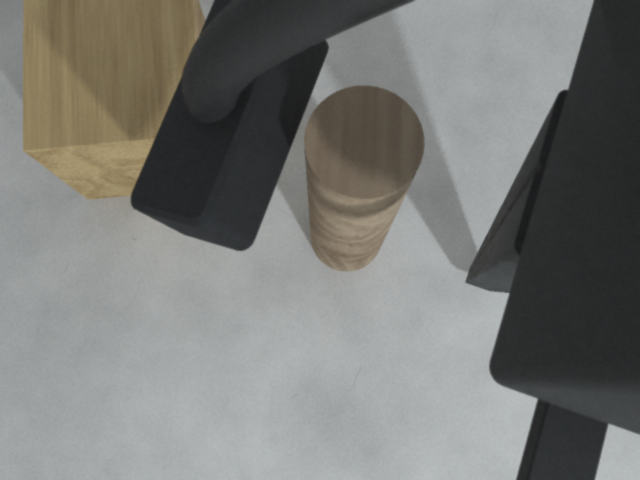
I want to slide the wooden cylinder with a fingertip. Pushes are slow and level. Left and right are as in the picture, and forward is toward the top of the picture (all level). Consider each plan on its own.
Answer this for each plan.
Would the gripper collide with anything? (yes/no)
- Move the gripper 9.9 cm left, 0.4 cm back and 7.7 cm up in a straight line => yes
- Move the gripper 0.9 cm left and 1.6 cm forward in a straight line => no
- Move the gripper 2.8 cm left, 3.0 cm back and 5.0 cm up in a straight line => no
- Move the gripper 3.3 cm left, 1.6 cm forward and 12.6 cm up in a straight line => no
